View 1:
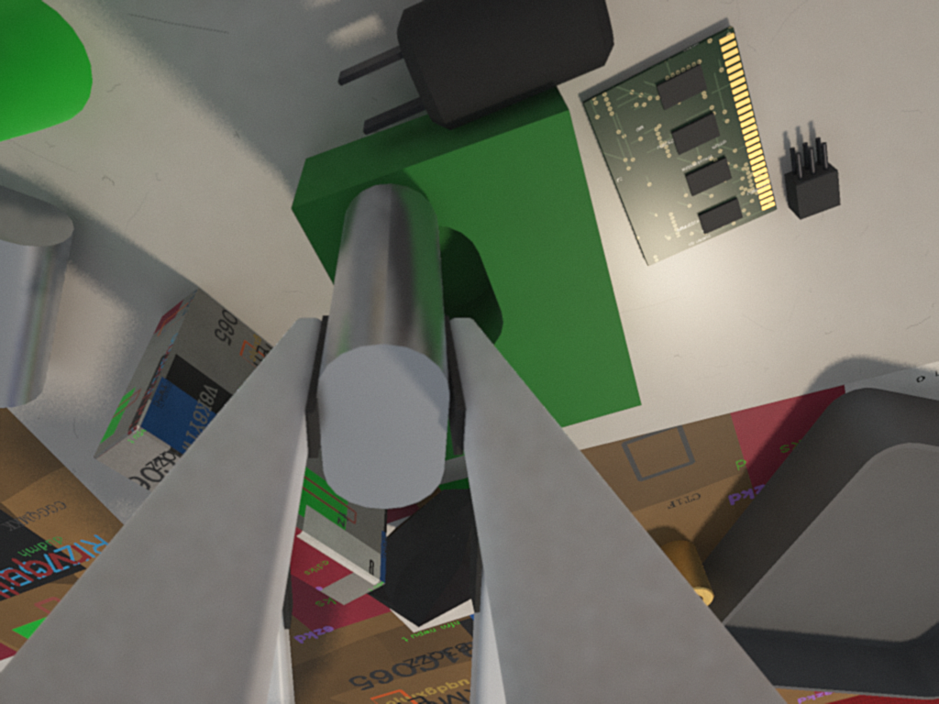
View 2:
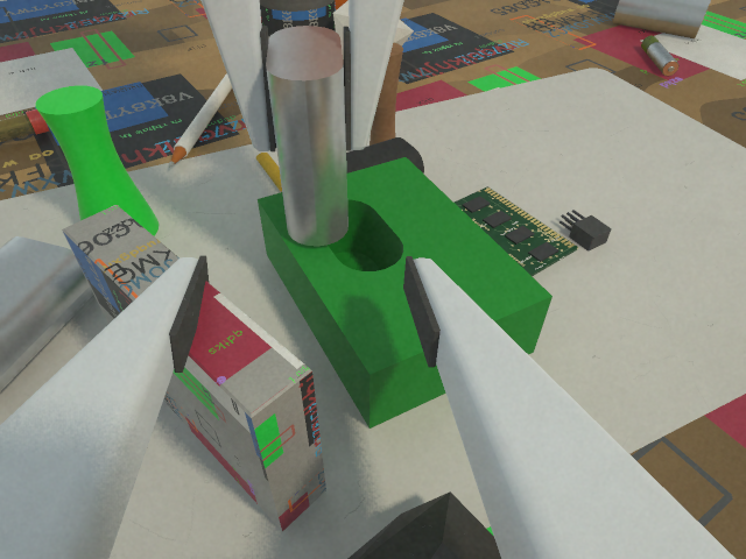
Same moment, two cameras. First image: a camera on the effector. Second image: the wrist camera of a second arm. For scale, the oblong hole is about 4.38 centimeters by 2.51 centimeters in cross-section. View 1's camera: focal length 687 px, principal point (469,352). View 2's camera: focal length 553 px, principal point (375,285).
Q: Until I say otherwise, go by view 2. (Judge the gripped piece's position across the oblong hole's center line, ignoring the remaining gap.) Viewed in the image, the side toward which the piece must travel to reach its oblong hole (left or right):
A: Right
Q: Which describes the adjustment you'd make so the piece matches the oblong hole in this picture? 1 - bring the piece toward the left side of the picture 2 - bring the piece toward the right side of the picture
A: 2
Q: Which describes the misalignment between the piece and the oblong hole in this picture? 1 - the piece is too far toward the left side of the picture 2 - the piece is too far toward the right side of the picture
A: 1
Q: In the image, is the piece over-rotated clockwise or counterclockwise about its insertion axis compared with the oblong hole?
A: clockwise
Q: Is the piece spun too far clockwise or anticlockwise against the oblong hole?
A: clockwise
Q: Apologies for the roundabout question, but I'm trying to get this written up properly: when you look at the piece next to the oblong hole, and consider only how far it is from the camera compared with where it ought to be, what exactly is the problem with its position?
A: It's too far from the camera
